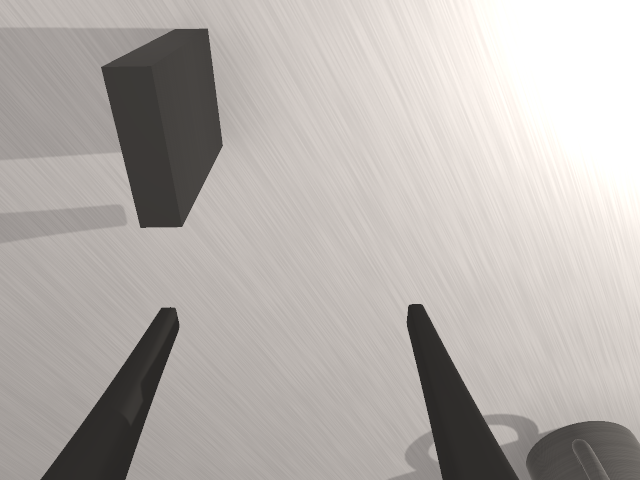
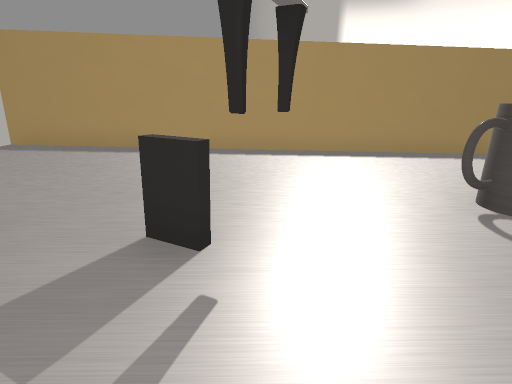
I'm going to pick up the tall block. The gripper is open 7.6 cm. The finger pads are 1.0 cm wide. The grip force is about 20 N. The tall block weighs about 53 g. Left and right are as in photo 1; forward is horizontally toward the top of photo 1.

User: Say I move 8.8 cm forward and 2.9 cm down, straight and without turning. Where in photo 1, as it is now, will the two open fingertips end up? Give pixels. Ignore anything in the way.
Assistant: (156, 13) and (421, 9)

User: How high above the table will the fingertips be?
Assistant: 6.9 cm

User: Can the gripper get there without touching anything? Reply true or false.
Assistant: false

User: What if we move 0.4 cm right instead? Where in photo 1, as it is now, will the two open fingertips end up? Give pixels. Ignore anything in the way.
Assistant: (190, 317) and (420, 314)

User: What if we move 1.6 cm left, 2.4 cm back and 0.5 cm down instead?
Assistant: (148, 359) and (355, 357)

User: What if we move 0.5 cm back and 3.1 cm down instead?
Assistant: (200, 273) and (393, 271)

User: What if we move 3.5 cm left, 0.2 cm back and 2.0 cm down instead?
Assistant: (96, 286) and (302, 283)

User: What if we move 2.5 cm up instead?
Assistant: (155, 373) and (421, 370)

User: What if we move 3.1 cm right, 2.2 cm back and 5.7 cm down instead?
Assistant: (285, 272) and (450, 269)

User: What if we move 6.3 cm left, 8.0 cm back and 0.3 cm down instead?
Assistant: (59, 458) and (238, 456)

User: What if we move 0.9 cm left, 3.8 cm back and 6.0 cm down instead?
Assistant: (202, 297) and (360, 295)
